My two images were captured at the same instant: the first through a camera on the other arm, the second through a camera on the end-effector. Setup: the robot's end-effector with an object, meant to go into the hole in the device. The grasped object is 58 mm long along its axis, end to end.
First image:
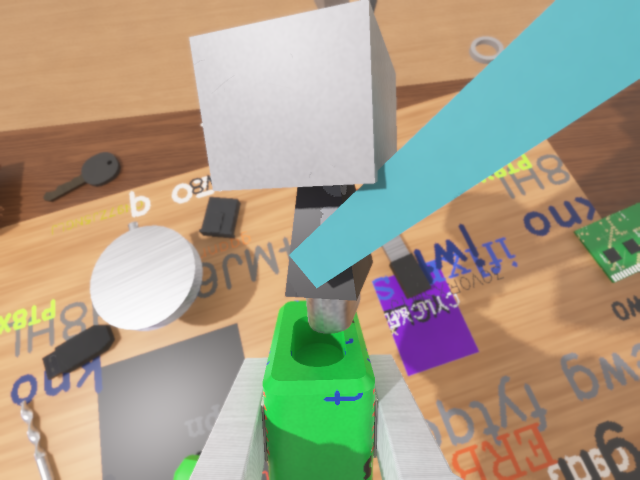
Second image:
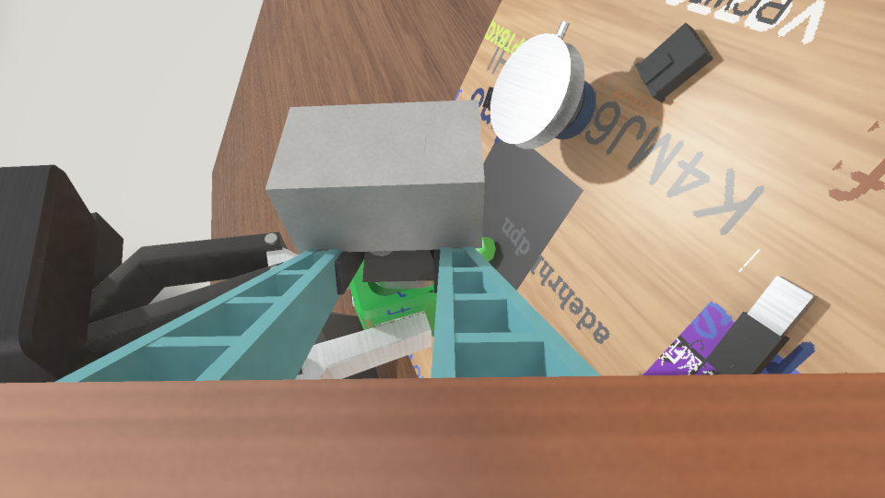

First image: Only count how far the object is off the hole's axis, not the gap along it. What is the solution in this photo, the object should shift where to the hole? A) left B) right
A
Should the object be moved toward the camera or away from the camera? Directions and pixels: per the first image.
toward the camera
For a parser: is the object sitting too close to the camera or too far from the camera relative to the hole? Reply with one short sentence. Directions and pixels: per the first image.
It is too far from the camera.
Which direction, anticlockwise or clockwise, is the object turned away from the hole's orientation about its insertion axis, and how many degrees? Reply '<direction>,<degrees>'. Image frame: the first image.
clockwise,18
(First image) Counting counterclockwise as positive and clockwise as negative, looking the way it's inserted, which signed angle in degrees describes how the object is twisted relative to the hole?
-18°
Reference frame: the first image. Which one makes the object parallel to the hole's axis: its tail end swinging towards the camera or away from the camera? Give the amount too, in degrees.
0°
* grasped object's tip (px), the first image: [336, 312]
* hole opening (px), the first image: [318, 336]
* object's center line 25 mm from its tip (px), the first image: [329, 214]
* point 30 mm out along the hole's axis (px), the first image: [315, 220]
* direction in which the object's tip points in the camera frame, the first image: [0.08, 0.97, 0.25]
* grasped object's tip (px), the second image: [406, 275]
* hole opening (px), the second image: [402, 274]
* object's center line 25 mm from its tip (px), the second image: [396, 229]
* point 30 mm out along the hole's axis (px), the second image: [392, 223]
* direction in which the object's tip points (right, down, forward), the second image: [0.05, 0.58, 0.81]
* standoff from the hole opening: 6.4 mm
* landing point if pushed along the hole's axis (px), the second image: [408, 284]
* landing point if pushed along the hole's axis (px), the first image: [336, 335]
